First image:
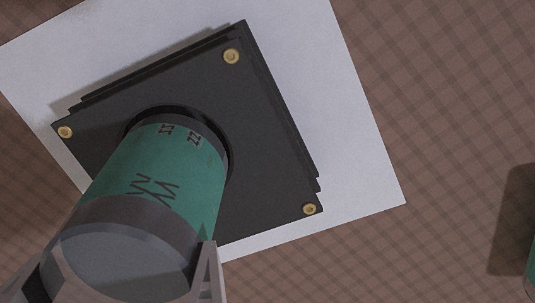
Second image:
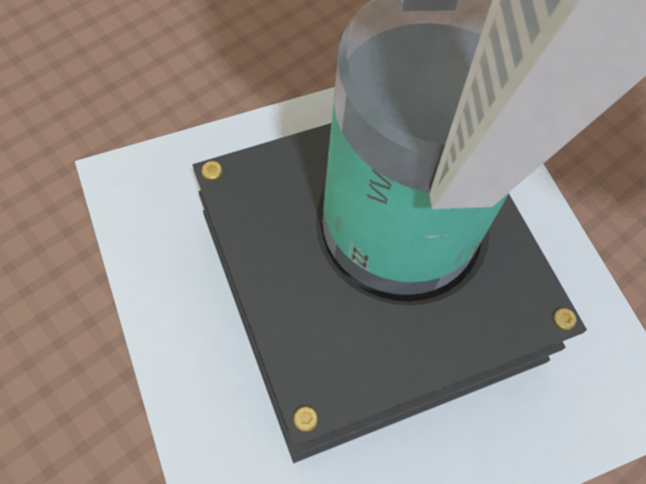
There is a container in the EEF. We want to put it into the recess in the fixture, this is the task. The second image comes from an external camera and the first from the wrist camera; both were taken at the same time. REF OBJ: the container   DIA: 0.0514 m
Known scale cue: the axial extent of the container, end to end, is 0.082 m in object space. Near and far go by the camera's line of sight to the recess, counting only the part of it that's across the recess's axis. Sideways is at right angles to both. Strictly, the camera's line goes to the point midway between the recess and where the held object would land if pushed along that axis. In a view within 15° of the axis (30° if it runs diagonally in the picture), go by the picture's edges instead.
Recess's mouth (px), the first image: [174, 157]
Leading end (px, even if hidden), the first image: [175, 159]
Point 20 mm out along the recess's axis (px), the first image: [164, 179]
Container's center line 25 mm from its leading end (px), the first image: [162, 188]
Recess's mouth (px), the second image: [402, 223]
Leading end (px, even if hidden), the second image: [399, 224]
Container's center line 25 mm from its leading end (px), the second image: [411, 186]
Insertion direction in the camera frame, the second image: [-0.05, 0.43, 0.90]
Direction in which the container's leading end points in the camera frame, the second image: [-0.04, 0.43, 0.90]
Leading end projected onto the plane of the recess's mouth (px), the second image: [399, 224]
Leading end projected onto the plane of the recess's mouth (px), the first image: [176, 159]
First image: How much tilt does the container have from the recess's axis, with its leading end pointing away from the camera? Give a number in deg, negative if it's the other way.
0
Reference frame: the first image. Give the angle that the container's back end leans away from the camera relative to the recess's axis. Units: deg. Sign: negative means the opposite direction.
0
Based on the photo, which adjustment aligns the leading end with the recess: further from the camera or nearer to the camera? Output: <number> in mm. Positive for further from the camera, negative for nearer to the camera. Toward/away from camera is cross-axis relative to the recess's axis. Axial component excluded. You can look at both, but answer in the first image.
-0.7
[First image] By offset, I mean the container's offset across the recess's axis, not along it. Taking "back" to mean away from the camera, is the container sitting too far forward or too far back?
too far back
